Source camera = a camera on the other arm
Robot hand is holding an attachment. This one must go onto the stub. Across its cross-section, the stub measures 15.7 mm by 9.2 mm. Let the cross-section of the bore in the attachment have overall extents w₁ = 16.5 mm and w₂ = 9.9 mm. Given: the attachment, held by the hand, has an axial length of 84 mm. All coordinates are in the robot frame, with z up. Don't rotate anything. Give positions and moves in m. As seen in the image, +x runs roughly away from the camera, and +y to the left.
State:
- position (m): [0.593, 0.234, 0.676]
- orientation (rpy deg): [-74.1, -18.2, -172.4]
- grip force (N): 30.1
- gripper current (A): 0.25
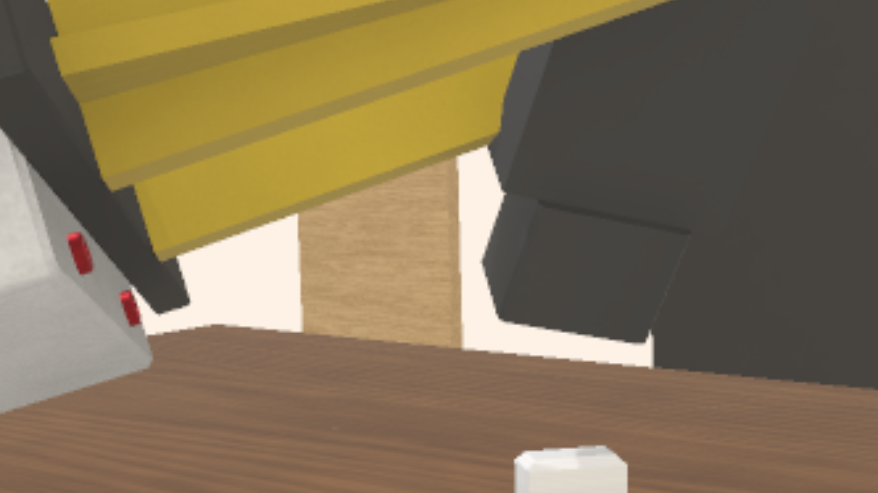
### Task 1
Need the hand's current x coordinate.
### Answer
0.593
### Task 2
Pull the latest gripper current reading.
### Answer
0.25 A
